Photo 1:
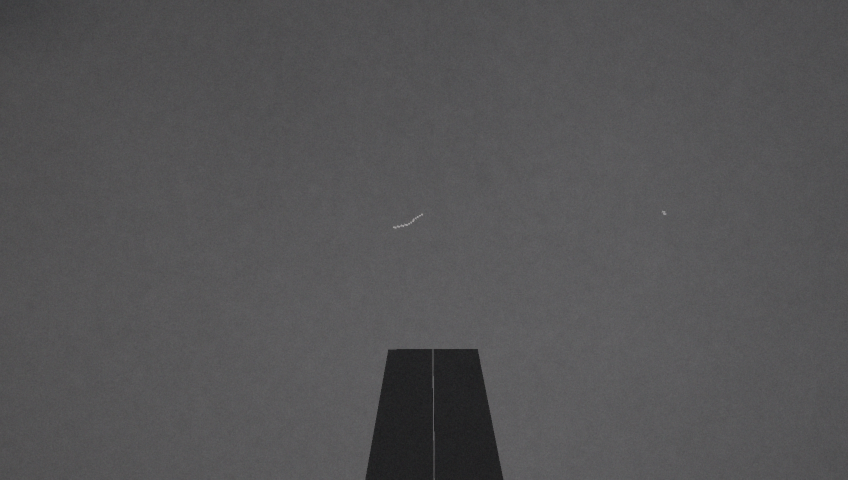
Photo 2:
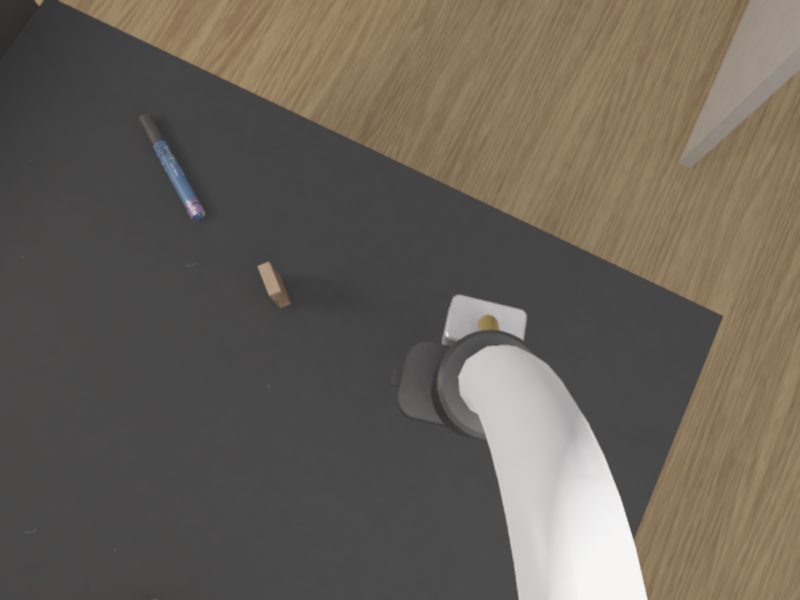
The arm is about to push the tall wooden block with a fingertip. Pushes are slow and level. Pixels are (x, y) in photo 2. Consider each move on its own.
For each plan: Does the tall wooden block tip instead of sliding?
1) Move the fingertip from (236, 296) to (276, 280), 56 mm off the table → Yes.
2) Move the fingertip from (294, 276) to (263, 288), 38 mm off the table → Yes.
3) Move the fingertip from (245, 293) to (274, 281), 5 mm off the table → No.
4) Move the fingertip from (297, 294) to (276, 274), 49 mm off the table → Yes.
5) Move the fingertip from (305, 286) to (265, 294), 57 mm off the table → Yes.
